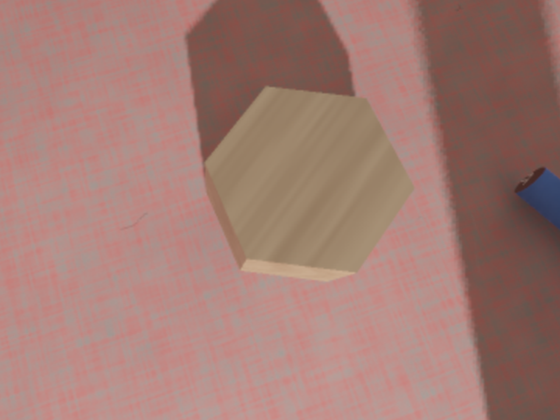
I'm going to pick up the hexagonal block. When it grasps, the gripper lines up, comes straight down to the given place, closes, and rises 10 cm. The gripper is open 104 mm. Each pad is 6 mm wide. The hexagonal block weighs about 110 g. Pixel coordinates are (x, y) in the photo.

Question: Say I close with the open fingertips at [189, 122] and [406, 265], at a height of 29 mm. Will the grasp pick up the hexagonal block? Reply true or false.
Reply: true
